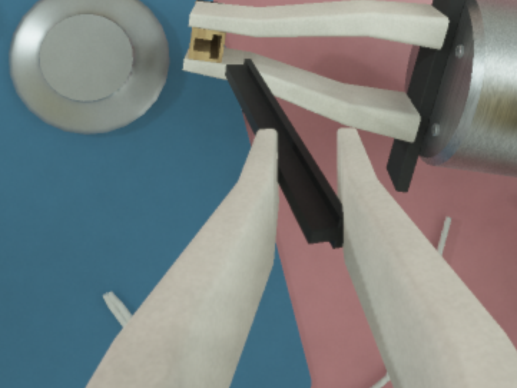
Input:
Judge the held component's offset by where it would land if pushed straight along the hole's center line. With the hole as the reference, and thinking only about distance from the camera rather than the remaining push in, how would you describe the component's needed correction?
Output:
Closer to the camera

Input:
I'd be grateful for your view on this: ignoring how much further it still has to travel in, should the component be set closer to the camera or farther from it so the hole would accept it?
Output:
closer

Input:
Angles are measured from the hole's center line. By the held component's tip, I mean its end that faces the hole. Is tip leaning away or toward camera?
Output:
toward

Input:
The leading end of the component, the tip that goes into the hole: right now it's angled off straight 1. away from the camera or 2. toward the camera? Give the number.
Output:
2

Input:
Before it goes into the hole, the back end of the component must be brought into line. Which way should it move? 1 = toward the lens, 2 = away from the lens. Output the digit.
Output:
1

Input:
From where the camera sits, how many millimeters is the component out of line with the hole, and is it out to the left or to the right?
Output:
11 mm, to the right

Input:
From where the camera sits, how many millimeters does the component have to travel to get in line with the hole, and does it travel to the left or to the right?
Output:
11 mm, to the left

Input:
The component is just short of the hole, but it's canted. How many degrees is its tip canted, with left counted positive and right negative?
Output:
+10.9°

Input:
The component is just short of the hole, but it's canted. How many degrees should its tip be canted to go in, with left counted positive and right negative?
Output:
-10.9°

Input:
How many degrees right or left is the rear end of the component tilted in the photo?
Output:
10.9° right.
